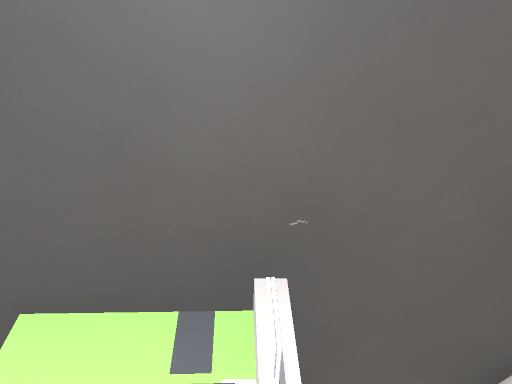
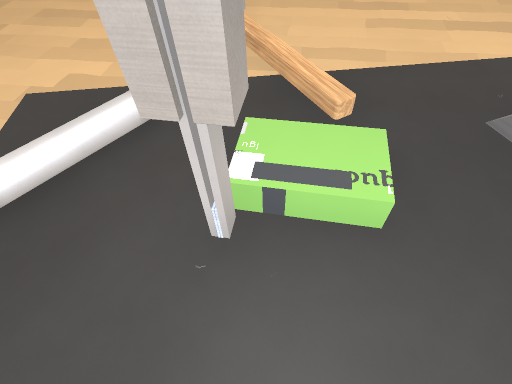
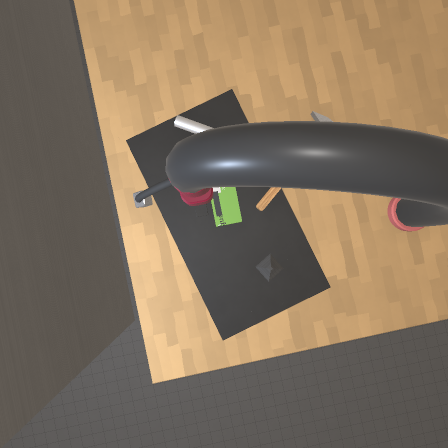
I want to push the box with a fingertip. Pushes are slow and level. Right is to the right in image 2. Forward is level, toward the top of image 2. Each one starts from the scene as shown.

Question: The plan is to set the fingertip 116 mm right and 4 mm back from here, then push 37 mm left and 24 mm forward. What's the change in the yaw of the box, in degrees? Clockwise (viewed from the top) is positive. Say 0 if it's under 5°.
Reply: 0

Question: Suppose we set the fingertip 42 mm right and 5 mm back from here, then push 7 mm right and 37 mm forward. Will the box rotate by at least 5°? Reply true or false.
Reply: false

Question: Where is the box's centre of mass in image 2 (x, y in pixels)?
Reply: (308, 168)

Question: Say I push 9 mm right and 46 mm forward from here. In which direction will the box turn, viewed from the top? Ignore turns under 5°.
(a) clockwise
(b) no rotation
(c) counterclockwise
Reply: a

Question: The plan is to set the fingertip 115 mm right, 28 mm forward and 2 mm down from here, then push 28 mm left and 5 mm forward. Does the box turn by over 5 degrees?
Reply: No

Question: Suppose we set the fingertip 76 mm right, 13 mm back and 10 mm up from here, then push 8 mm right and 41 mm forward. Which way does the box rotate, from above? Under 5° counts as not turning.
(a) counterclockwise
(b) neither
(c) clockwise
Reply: a

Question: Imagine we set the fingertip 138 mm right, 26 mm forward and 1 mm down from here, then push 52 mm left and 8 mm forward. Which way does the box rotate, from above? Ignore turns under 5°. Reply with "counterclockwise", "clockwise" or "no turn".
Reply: no turn

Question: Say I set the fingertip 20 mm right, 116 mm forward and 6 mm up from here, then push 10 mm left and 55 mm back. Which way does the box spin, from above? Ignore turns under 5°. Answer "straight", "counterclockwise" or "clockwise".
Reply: counterclockwise

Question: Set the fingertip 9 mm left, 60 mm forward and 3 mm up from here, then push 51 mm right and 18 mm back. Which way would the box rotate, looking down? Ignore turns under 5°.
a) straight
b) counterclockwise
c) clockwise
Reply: a

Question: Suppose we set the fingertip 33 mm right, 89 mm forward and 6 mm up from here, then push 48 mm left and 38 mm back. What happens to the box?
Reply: It slides, and turns counterclockwise by about 25° (seen from above).

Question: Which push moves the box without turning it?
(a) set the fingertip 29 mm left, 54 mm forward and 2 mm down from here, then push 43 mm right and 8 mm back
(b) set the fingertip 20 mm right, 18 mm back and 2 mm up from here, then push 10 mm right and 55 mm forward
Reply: (a)

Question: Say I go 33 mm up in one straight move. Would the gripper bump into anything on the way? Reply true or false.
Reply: false

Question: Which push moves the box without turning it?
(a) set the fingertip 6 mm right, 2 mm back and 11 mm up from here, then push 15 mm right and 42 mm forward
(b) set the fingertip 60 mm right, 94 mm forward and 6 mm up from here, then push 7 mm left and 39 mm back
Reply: (b)
